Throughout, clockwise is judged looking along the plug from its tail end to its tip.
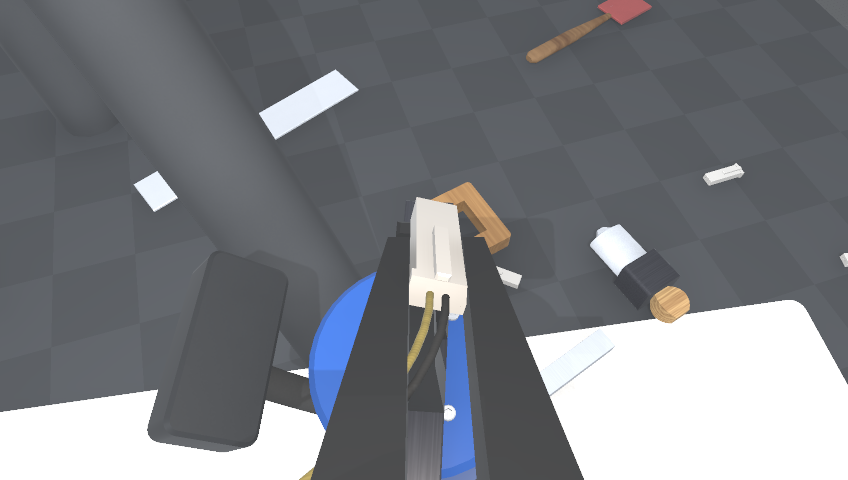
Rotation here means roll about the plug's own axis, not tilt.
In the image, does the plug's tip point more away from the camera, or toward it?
away

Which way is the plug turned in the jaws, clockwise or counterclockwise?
clockwise

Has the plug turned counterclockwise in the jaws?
no
